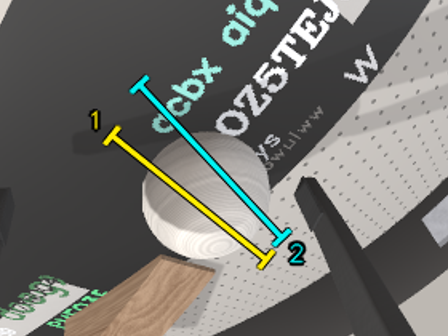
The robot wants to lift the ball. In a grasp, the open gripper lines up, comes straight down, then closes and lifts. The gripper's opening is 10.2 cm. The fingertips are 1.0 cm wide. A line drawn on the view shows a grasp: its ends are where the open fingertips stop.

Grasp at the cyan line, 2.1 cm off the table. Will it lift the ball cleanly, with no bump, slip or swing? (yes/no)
yes
